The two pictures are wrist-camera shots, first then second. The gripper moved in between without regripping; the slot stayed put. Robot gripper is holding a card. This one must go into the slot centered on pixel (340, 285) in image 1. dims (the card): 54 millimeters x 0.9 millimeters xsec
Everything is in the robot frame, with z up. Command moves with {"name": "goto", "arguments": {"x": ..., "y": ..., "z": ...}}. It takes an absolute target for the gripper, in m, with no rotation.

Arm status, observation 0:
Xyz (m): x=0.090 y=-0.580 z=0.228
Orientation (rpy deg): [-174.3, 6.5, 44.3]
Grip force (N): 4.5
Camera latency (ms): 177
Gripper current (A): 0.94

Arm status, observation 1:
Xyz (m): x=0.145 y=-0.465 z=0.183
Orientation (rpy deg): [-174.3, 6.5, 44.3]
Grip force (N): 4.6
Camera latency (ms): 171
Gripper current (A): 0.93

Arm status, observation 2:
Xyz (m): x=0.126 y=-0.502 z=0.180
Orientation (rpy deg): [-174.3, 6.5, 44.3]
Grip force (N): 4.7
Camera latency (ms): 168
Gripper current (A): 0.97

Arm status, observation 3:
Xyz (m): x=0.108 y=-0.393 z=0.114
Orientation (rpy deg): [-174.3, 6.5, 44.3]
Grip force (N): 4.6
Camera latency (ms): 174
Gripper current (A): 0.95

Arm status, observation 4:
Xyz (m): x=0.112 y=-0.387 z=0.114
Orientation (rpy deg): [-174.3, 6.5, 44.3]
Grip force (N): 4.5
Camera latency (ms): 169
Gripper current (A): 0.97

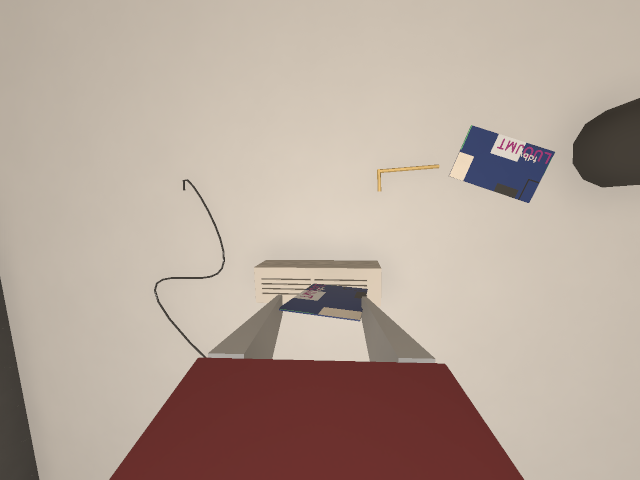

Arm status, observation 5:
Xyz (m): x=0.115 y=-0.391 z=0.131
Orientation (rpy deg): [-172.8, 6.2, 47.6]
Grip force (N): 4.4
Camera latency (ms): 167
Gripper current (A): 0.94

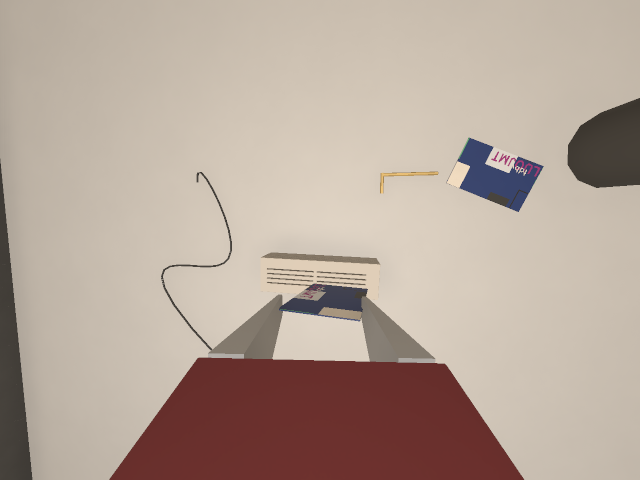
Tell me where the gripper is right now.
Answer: x=0.115 y=-0.391 z=0.131
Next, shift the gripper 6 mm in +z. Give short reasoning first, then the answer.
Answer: Now at x=0.115 y=-0.391 z=0.131
Move by x=0.000 y=0.000 z=0.006
x: 0.115 + 0.000 = 0.115
y: -0.391 + 0.000 = -0.391
z: 0.131 + 0.006 = 0.137
Final answer: {"name": "goto", "arguments": {"x": 0.115, "y": -0.391, "z": 0.137}}
